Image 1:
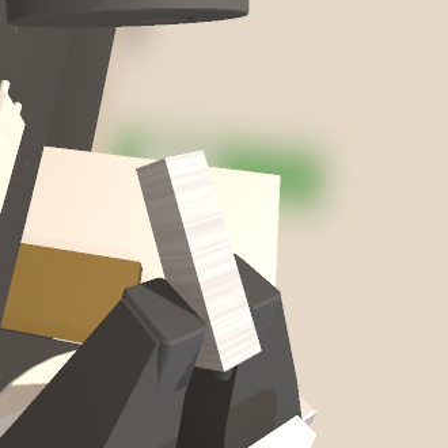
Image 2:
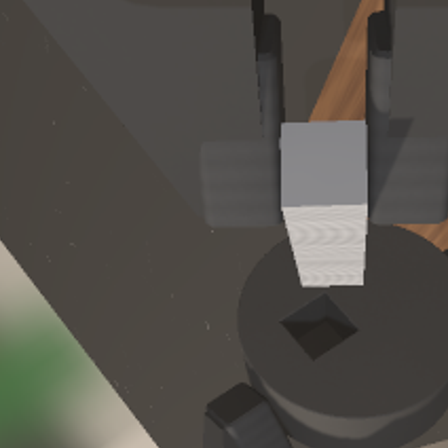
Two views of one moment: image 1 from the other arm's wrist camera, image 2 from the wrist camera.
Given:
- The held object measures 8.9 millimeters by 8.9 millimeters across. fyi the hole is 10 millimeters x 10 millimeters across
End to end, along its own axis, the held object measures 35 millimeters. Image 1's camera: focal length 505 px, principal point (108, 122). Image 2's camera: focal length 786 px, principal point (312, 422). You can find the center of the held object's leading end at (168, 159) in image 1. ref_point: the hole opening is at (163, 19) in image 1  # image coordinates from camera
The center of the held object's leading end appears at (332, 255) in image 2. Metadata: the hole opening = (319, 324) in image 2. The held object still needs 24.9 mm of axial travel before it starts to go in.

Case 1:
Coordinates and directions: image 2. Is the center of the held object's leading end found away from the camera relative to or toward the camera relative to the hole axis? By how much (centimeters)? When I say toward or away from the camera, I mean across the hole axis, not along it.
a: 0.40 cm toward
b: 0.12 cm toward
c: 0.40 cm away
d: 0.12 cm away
a
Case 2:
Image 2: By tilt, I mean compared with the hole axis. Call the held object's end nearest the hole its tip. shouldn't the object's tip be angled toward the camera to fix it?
yes
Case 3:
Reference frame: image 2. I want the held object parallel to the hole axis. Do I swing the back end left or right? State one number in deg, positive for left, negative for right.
-1
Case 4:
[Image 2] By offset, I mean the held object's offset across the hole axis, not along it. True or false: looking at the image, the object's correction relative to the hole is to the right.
False
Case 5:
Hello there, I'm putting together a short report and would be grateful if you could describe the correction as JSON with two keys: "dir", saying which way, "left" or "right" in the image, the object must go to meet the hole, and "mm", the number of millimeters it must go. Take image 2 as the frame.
{"dir": "left", "mm": 2.4}
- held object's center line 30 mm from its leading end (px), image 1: (216, 330)
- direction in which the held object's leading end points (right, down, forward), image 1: [-0.25, -0.95, 0.17]
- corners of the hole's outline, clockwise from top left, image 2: (280, 320), (325, 292), (358, 329), (313, 359)
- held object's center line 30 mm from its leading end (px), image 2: (325, 179)
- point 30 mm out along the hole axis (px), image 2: (313, 212)
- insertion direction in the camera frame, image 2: [0.03, 0.43, 0.90]
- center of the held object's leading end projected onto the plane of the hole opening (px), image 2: (333, 343)
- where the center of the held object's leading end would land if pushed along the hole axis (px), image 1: (166, 18)
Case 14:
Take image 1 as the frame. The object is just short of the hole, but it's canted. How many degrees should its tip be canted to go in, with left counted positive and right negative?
-15°
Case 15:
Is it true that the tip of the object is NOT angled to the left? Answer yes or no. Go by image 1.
no
